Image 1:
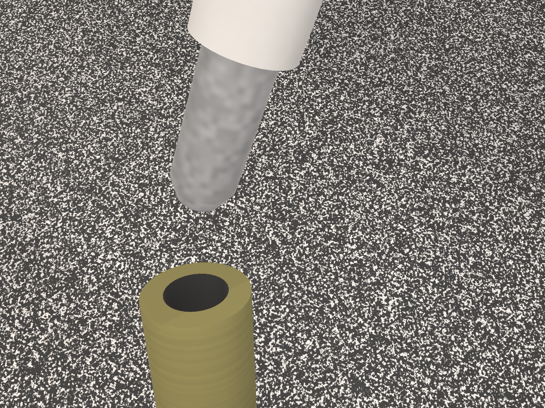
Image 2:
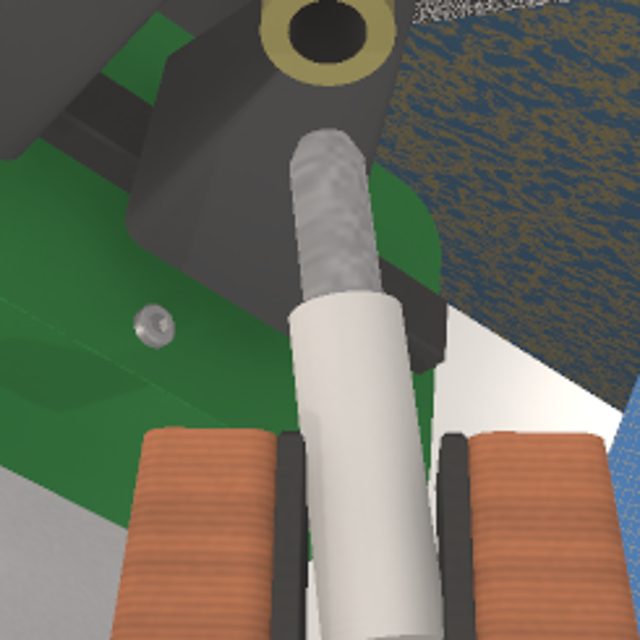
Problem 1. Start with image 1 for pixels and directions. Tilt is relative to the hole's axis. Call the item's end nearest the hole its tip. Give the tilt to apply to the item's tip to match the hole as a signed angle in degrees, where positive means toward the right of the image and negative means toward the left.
+17°
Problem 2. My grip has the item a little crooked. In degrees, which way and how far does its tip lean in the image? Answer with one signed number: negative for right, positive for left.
17°
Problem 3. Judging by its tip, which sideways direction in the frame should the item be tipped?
Right
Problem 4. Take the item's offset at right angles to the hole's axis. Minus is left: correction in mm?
-1.1 mm
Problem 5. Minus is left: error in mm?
1.1 mm
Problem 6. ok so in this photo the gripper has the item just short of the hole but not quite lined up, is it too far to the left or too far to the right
too far to the right
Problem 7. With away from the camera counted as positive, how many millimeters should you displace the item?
2.2 mm
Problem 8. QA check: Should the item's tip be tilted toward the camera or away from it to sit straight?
The tip should be tilted 15° toward the camera.
